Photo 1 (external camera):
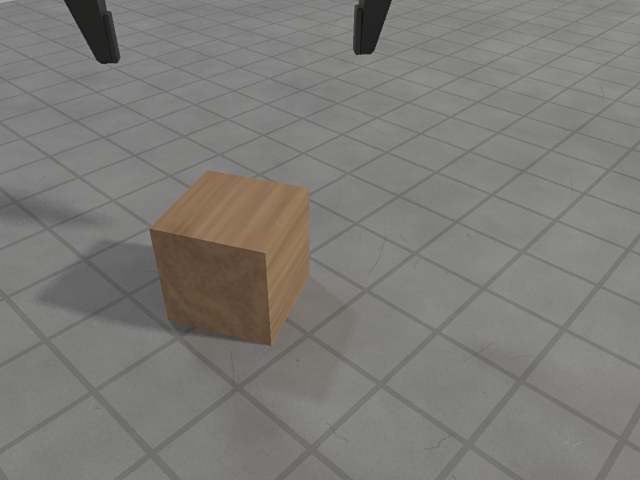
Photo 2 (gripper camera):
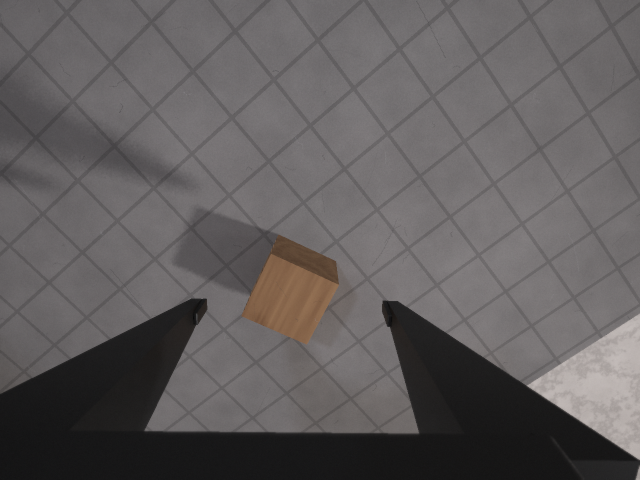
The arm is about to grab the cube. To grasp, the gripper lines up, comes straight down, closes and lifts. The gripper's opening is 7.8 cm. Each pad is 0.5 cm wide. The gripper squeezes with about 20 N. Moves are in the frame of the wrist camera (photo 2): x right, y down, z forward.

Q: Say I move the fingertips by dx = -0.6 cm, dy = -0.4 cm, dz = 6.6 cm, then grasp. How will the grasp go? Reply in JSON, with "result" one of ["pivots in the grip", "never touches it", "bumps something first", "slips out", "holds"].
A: {"result": "holds"}

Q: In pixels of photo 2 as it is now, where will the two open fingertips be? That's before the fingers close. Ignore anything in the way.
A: [227, 280] and [354, 281]

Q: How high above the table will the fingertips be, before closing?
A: 2.4 cm
